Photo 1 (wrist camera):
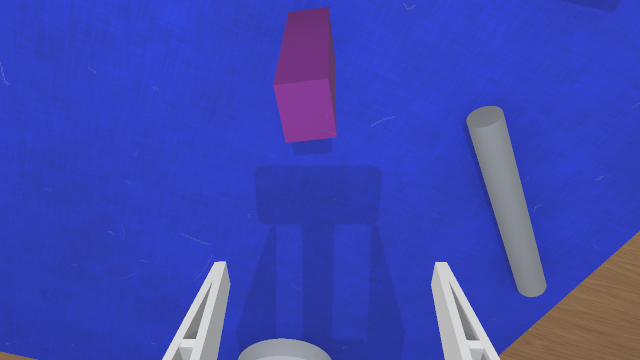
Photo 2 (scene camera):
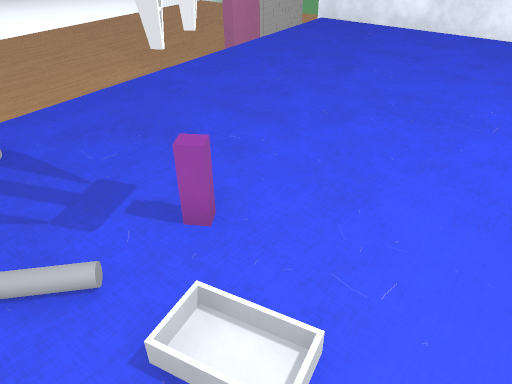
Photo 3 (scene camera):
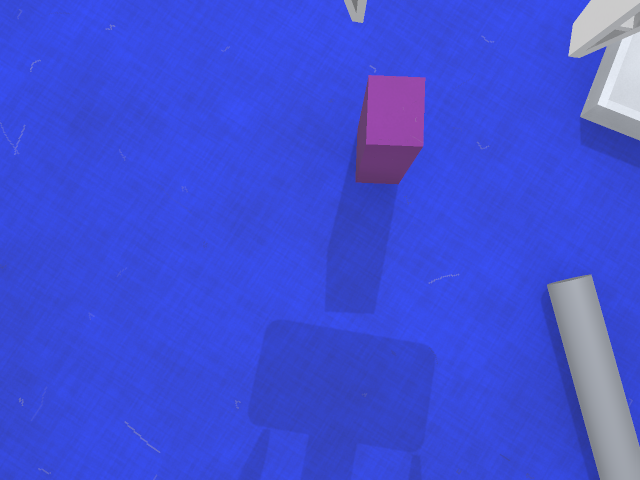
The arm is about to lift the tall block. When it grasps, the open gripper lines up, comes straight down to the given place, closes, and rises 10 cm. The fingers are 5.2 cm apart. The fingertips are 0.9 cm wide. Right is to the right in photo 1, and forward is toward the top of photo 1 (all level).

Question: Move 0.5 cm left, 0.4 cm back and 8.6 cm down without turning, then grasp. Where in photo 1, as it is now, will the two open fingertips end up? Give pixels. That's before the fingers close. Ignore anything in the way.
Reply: (251, 116) and (381, 115)

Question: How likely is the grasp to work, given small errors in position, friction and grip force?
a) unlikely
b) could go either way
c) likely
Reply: b

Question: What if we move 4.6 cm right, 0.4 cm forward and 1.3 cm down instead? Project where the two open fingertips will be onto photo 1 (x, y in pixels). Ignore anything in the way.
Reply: (402, 227) and (596, 227)
